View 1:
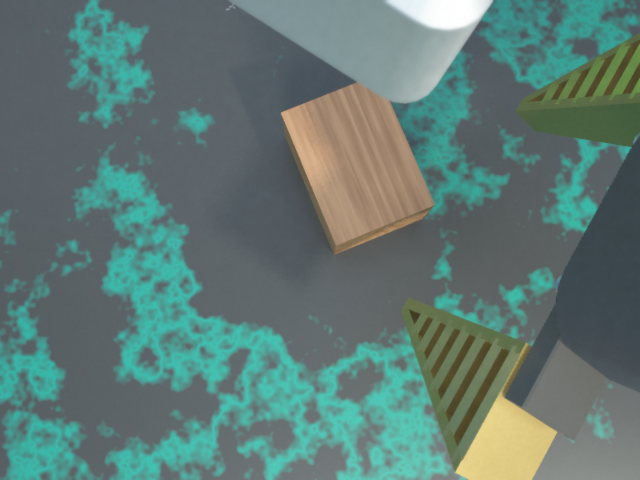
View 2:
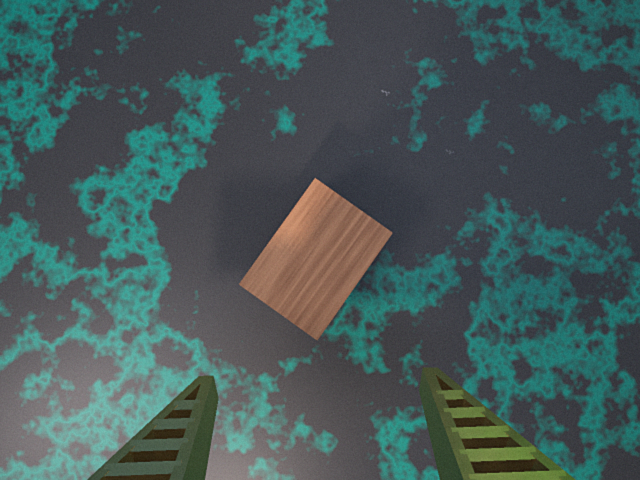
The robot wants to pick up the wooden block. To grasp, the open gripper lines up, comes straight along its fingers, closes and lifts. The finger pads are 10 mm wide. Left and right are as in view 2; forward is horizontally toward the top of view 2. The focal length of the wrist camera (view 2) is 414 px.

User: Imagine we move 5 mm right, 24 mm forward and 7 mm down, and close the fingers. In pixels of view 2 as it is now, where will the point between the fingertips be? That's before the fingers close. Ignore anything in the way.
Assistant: [333, 298]

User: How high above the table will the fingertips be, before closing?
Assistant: 37 mm

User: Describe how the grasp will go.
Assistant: The fingers miss it, and close on air.

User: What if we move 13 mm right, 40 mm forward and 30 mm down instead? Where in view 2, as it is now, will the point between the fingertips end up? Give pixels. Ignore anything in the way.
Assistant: [353, 252]

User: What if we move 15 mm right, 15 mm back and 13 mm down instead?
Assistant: [362, 416]
